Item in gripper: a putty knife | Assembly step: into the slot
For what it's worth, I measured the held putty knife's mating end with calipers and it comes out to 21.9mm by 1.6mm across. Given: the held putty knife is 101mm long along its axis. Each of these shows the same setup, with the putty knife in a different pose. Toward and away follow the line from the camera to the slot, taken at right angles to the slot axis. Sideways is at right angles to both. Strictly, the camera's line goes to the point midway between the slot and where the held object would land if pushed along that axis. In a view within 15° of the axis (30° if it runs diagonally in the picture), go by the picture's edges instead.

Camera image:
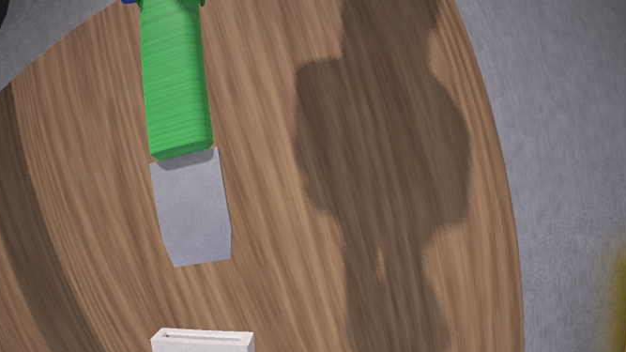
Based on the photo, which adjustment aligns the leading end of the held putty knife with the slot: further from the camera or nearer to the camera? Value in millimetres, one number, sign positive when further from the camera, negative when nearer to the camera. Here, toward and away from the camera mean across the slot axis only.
-7

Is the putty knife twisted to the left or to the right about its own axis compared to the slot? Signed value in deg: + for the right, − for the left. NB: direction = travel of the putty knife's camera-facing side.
-1.3
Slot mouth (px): [201, 336]

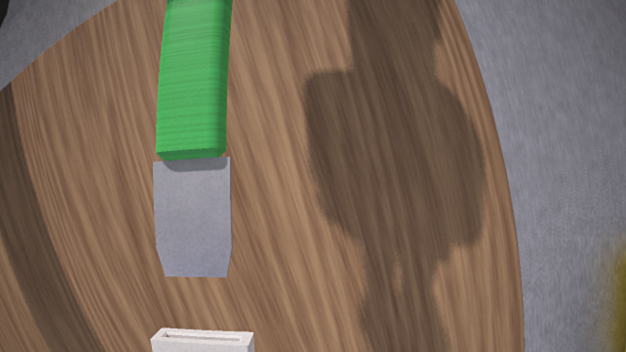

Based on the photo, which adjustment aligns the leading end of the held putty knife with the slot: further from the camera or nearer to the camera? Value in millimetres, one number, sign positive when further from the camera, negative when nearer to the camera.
0

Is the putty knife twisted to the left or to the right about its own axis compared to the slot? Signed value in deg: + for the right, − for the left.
0.0
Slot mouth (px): [201, 336]

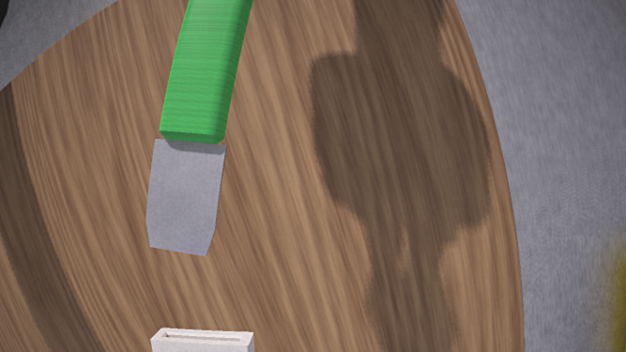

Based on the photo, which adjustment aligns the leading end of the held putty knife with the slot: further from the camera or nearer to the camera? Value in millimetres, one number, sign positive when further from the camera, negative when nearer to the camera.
-8

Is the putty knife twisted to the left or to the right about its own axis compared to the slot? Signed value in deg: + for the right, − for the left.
0.0
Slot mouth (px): [201, 336]

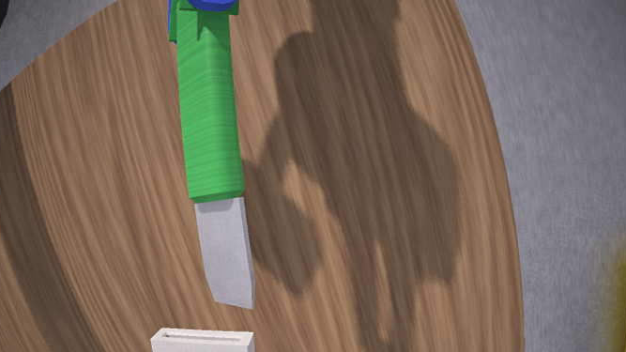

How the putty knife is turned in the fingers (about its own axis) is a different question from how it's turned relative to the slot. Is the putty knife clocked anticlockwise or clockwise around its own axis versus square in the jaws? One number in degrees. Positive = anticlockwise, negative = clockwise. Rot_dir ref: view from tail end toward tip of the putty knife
22.1

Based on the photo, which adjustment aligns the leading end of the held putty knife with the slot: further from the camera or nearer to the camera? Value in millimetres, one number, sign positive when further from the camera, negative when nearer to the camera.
-7

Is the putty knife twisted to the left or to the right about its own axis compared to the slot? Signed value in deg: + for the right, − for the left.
-36.8
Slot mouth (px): [201, 336]

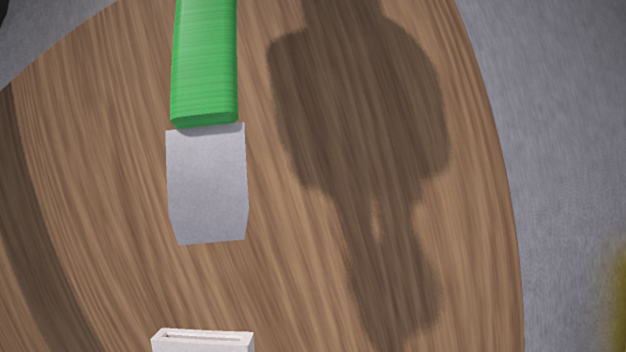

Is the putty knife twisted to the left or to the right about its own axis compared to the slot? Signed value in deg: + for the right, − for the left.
8.2
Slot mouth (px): [201, 336]

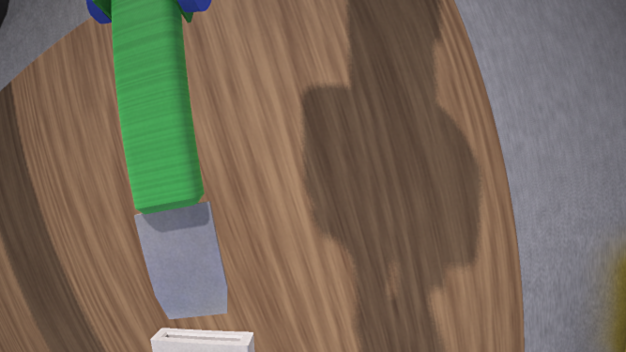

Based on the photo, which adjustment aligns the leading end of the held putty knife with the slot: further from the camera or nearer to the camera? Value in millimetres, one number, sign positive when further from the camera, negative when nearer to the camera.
-2

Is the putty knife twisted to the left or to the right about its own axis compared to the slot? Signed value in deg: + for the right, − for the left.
3.4
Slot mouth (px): [201, 336]

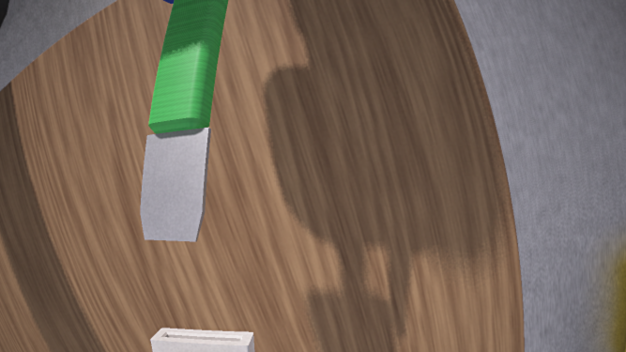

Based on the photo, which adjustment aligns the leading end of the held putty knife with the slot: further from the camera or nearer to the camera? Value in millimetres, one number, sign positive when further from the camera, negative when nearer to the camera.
-6

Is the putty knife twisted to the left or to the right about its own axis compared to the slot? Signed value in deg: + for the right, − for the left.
-11.1
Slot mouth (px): [201, 336]

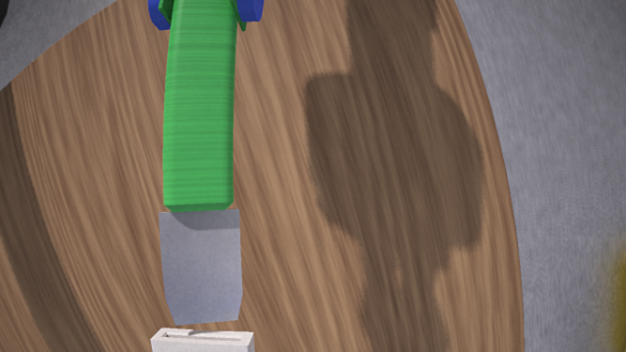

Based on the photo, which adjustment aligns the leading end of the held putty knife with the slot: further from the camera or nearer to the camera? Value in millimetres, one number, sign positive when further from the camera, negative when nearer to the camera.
0

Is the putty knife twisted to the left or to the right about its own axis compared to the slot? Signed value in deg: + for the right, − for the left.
19.3
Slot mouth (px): [201, 336]
